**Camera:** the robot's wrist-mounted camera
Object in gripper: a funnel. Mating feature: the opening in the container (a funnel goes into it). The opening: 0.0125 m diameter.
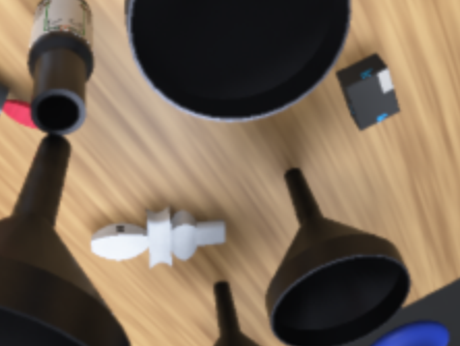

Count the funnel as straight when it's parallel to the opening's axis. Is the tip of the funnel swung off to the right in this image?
Yes.
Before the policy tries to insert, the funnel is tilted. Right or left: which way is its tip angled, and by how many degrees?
Right, 8 degrees
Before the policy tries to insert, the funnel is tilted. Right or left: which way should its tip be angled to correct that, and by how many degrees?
Left, 8 degrees
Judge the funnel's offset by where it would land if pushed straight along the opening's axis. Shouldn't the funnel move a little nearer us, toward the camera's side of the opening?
Yes
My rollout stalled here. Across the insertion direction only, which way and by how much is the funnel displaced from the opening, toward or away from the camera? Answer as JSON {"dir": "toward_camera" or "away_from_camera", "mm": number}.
{"dir": "away_from_camera", "mm": 7.6}
